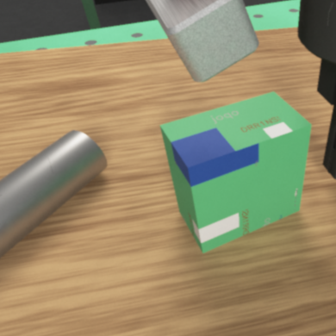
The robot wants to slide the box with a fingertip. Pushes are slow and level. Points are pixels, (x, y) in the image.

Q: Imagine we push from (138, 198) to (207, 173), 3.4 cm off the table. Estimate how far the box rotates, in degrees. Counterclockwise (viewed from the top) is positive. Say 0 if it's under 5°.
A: -7
